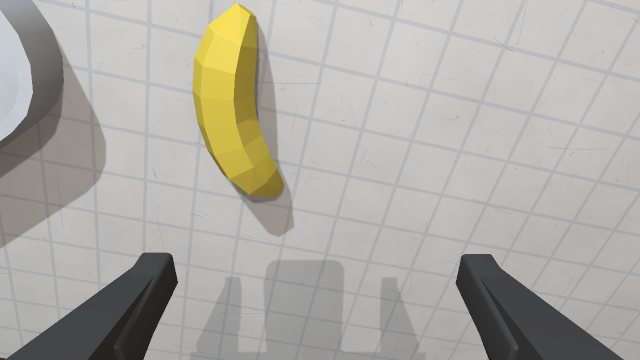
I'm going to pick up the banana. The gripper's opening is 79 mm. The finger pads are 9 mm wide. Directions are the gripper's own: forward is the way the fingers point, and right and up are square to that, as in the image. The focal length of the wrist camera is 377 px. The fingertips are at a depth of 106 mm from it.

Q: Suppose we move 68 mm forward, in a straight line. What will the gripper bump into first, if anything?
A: Nothing
